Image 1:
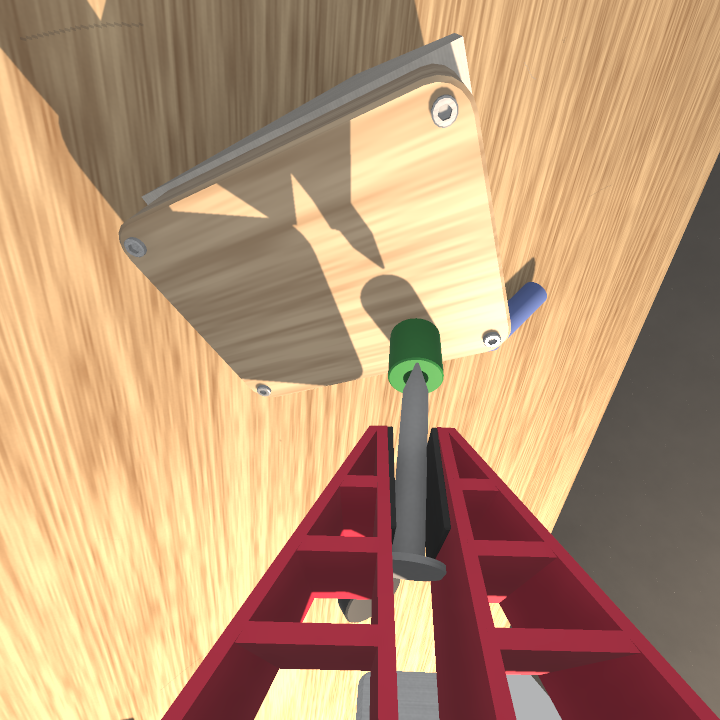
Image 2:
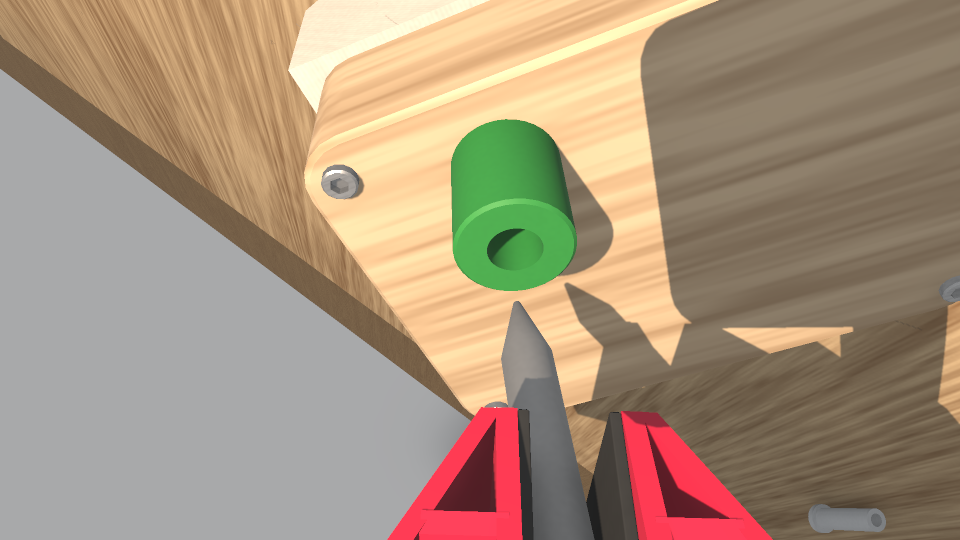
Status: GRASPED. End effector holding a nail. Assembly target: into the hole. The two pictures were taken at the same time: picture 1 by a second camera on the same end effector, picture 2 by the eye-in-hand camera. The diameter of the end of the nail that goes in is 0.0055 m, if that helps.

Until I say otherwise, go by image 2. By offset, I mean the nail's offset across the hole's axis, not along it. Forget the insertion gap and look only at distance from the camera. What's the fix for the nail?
Move it toward the camera.
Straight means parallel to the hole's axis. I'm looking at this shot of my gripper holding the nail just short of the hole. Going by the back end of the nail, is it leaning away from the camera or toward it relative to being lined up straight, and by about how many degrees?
Toward the camera, 3°
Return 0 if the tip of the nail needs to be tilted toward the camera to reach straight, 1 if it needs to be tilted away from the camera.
0
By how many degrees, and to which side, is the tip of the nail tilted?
3° to the left
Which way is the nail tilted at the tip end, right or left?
Left
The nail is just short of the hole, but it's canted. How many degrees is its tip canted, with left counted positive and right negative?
+3°
